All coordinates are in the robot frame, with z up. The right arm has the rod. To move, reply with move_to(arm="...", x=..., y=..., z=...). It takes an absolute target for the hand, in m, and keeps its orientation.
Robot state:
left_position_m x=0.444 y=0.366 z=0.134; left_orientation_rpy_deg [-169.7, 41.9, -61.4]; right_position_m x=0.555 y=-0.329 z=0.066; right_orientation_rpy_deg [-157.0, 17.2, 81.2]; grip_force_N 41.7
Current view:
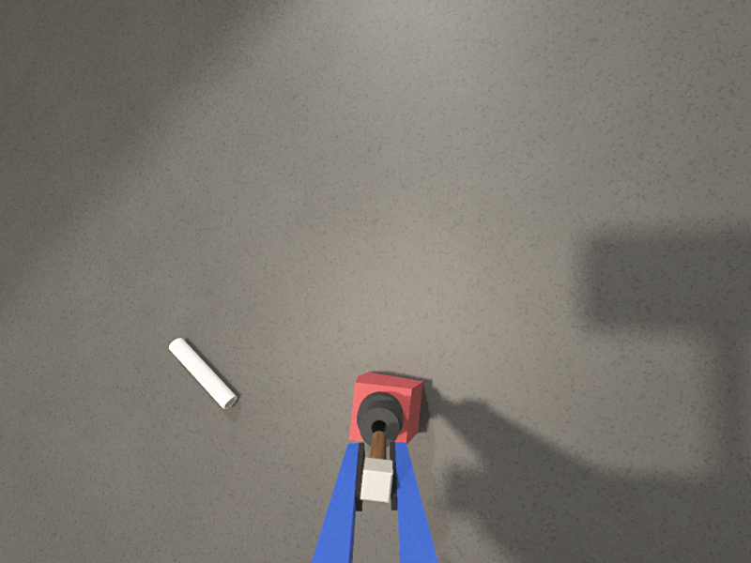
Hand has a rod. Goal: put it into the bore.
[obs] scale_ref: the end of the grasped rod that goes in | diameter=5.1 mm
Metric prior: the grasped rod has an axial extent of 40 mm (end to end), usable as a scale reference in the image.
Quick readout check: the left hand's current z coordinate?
0.134
